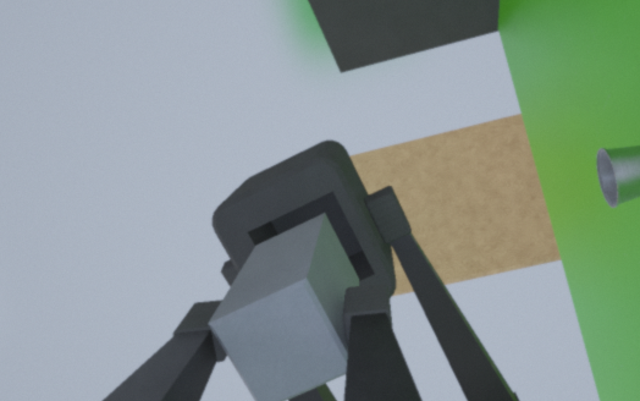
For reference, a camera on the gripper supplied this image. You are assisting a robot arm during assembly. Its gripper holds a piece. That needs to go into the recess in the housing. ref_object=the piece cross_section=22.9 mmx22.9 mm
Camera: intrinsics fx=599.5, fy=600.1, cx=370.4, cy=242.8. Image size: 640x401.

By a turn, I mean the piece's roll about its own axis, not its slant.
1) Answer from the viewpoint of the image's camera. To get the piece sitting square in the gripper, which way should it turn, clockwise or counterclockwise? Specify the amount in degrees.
Clockwise, 20°
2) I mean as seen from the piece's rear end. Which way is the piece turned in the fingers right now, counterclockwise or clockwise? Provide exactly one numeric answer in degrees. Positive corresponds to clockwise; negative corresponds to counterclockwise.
-20
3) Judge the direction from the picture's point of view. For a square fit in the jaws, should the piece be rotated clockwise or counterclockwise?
Clockwise
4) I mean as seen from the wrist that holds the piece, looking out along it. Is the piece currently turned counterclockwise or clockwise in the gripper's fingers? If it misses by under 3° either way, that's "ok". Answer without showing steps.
Counterclockwise
